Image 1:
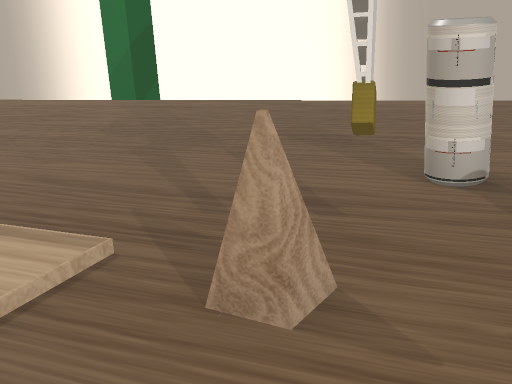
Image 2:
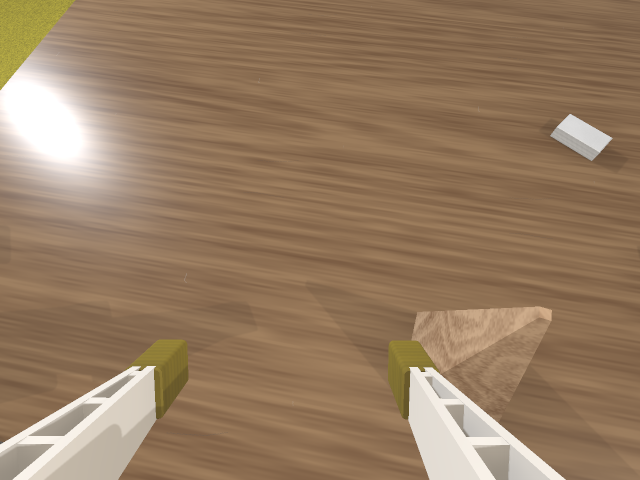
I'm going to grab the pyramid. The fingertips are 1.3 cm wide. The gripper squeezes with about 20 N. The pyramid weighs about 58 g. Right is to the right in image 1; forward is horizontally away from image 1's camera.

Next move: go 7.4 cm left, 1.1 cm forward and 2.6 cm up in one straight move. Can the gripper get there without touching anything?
Yes
